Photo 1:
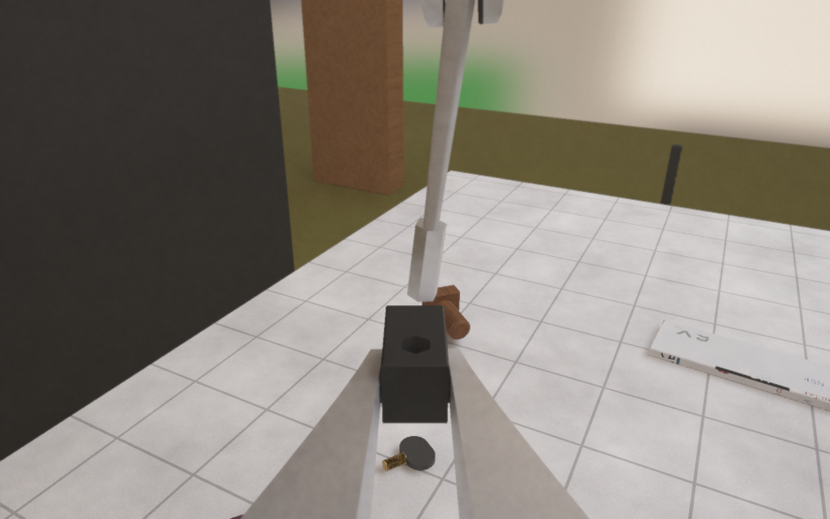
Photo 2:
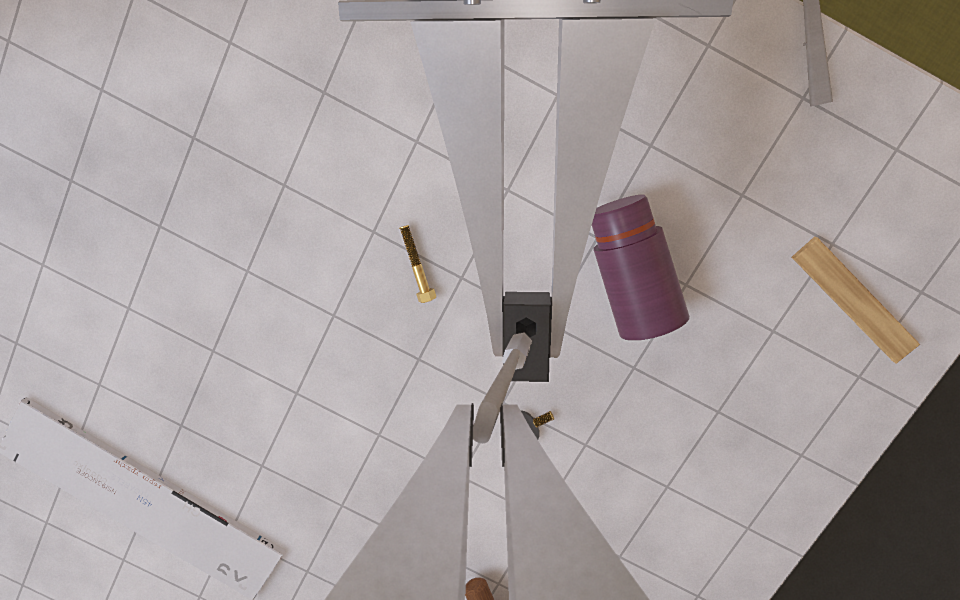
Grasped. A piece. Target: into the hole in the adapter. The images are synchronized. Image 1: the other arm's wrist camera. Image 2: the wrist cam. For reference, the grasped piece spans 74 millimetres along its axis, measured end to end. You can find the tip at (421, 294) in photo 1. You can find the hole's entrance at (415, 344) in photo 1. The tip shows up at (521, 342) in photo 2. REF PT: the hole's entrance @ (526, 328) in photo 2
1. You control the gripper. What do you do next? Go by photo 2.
Tilt the piece's rear end 6° right and 3° farther from the camera, pivoting on its tip. Roll it 15° counterclockwise, as seen from its rear end. Move the piece 1.5 mm right and 0.7 mm closer to the camera. Then push it straight in.
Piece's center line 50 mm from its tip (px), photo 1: (448, 95)
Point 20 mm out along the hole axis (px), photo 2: (525, 346)
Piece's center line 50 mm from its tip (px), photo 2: (499, 390)
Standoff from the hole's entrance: 14.5 mm
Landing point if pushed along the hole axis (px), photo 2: (521, 330)
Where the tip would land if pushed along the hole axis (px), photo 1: (421, 343)
